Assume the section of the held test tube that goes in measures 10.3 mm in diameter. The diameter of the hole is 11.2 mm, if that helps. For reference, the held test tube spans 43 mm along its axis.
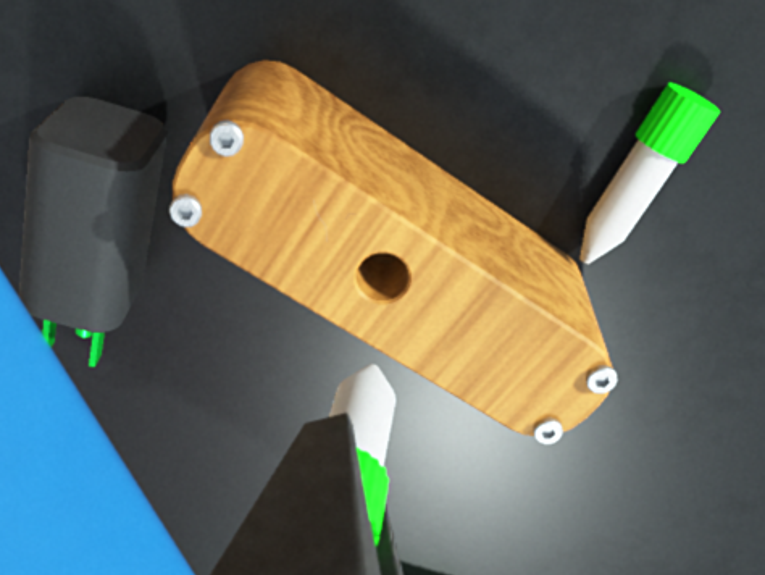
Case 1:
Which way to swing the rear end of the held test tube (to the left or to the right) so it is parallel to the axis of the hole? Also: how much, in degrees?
5.3 degrees right
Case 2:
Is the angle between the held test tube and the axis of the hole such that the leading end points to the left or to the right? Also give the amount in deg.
5.3 degrees right
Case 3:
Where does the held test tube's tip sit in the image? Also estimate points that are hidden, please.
[372, 370]
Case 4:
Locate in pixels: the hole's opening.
[382, 278]
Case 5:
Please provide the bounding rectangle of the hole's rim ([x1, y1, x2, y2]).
[356, 253, 408, 302]
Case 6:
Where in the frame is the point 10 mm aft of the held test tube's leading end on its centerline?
[364, 401]
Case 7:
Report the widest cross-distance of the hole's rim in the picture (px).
53
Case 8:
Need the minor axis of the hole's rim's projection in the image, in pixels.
48
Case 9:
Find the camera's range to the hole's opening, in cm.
18.8 cm
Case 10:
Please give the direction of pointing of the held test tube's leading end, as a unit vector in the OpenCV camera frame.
[0.18, -0.60, 0.78]
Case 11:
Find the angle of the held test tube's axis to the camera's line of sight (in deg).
32.8
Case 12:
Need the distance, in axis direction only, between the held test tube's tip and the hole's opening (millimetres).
35.2
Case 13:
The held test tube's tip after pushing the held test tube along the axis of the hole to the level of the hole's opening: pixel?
[378, 281]
